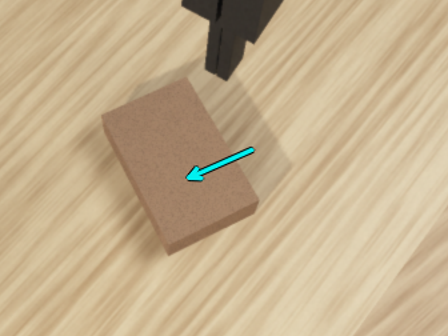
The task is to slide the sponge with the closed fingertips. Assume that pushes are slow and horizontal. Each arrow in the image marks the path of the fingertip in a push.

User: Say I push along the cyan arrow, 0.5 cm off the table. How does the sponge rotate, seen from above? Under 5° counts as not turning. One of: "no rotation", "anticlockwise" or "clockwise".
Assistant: clockwise
